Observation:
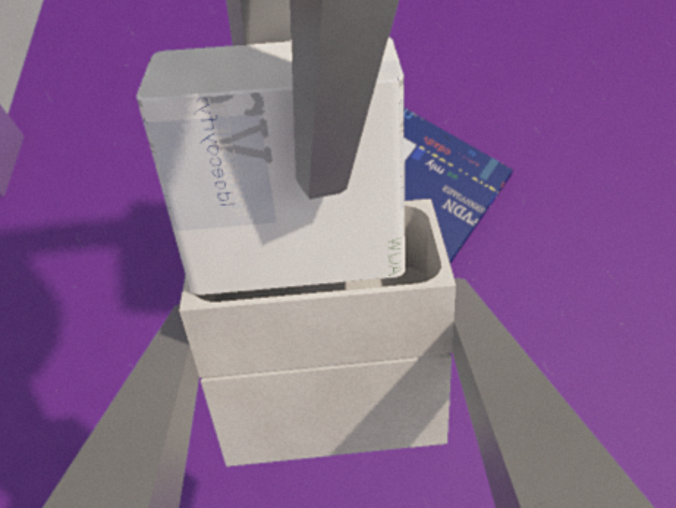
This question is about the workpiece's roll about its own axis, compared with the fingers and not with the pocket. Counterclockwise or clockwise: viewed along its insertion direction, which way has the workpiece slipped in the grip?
It has slipped clockwise in the grip.
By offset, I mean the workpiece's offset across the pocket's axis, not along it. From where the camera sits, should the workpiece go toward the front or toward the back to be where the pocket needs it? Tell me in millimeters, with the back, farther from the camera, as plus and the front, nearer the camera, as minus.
+1 mm
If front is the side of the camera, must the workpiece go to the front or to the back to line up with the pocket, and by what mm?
To the back, 1 mm.
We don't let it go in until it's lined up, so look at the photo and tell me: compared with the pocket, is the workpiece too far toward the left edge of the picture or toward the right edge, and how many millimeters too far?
Toward the left edge, 4 mm
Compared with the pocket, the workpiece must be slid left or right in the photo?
Right
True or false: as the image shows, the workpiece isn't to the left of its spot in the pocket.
False
